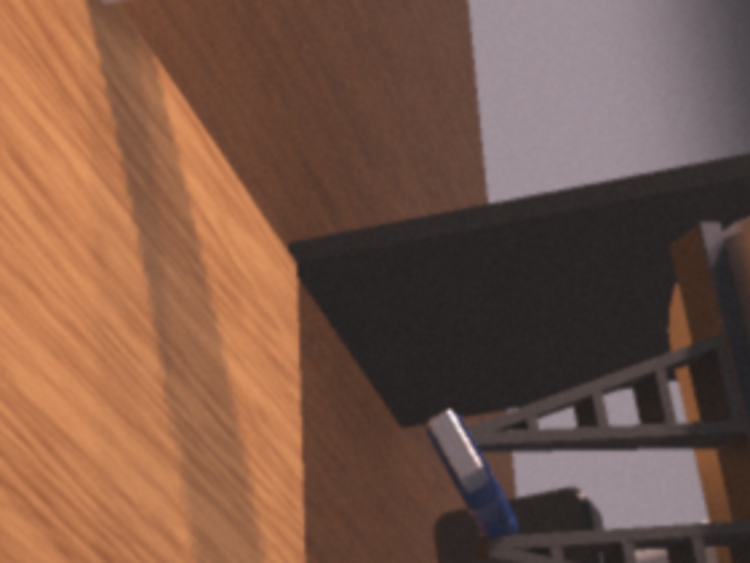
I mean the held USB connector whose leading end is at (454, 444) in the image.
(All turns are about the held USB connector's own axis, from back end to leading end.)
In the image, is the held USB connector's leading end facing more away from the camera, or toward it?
toward

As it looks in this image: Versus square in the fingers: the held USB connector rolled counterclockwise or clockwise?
counterclockwise
